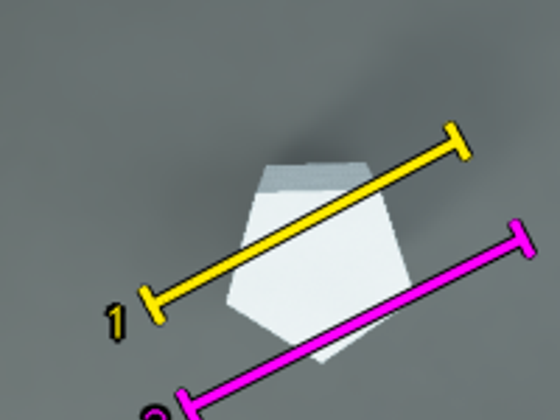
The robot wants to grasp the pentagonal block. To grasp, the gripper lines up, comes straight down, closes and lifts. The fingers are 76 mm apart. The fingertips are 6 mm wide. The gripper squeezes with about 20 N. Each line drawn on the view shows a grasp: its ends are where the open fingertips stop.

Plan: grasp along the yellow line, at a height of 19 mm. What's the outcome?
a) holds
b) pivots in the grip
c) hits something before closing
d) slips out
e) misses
a
